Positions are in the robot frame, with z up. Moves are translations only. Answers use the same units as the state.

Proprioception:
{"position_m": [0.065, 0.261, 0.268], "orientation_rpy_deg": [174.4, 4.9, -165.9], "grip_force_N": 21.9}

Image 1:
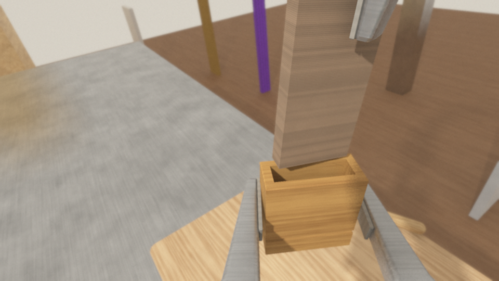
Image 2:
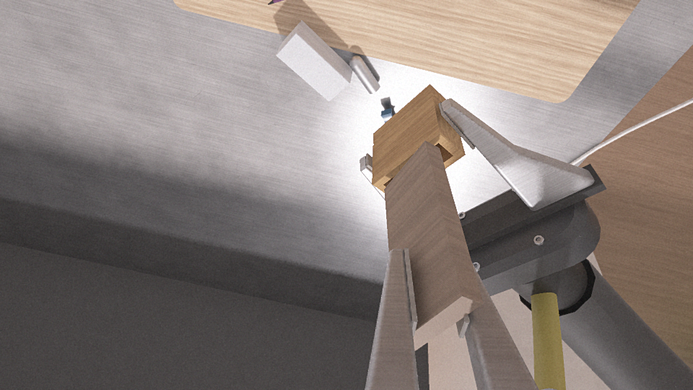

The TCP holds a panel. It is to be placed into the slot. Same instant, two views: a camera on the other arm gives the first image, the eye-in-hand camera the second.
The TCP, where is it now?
[0.065, 0.261, 0.268]
